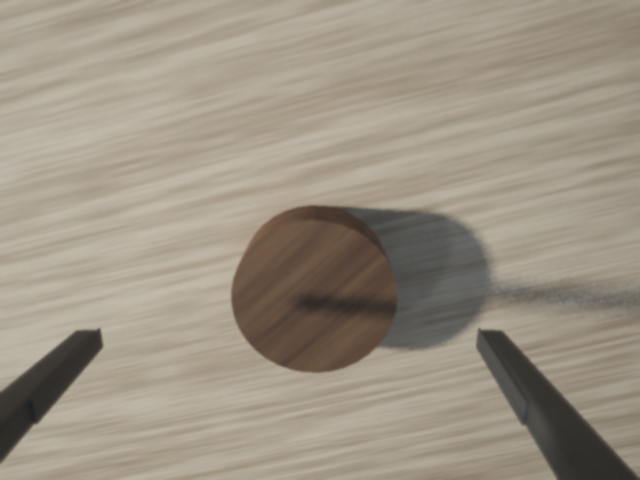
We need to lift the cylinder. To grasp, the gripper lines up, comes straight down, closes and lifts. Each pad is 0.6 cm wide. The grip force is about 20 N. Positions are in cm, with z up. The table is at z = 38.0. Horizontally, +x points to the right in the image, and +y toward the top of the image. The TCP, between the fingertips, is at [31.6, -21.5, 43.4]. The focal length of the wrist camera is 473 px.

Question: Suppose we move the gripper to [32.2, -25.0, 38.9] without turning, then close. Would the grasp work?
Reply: No.

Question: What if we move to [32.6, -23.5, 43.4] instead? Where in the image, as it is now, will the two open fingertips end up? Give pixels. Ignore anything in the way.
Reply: [147, 400] and [504, 400]
